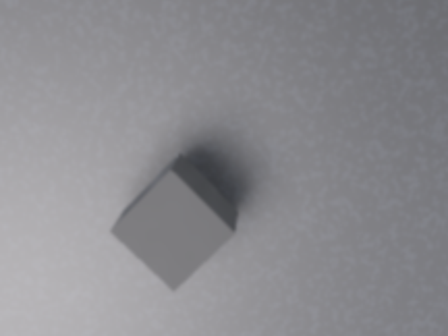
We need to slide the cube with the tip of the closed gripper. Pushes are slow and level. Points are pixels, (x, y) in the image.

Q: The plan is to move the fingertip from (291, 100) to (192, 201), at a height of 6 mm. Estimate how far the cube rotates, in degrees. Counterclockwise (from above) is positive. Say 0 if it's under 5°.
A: 0
